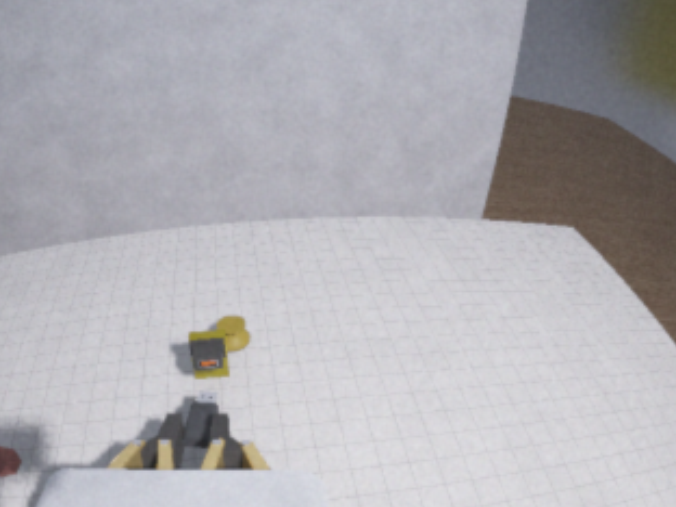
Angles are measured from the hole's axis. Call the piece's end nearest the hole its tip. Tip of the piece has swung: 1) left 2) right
2
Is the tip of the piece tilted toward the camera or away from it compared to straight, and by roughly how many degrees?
Away from the camera, 7°
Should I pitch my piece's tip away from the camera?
No.
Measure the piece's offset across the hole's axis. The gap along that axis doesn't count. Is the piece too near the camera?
No
